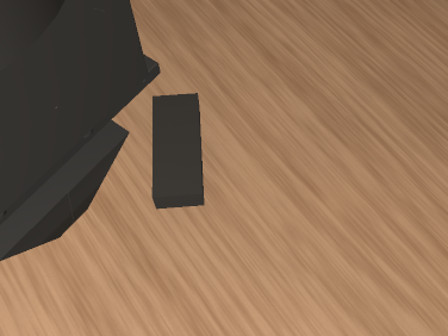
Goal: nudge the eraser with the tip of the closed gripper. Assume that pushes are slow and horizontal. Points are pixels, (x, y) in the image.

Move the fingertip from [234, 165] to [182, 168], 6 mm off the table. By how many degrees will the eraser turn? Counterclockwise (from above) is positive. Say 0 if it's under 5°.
-31
